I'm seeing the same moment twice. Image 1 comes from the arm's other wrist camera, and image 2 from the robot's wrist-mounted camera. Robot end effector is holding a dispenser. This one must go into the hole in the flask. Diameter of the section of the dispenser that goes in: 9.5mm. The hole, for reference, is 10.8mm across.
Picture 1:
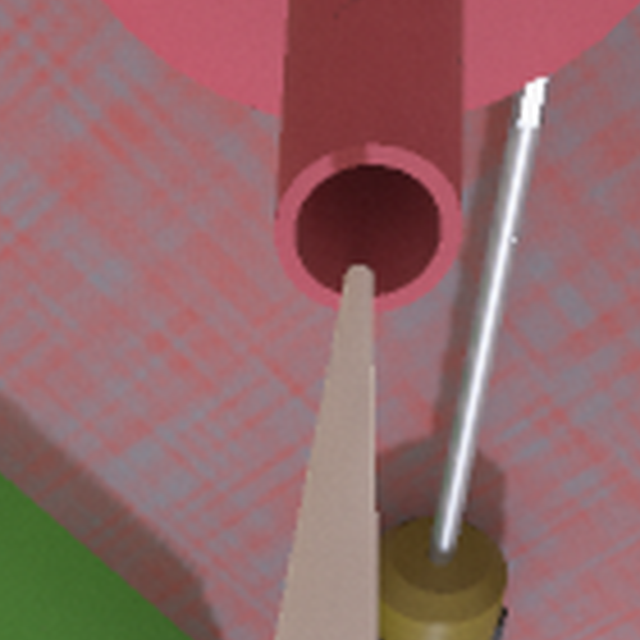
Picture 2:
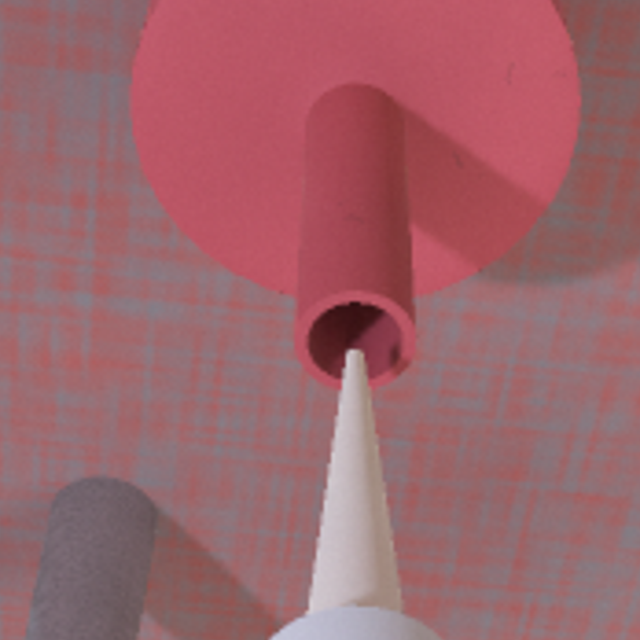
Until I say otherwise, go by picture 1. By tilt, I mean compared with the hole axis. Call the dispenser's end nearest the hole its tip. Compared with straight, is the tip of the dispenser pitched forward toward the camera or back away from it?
The tip is pitched forward toward the camera.

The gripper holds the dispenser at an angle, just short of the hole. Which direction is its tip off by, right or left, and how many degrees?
Right, 2 degrees

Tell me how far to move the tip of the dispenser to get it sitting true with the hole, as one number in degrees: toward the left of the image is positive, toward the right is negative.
2°
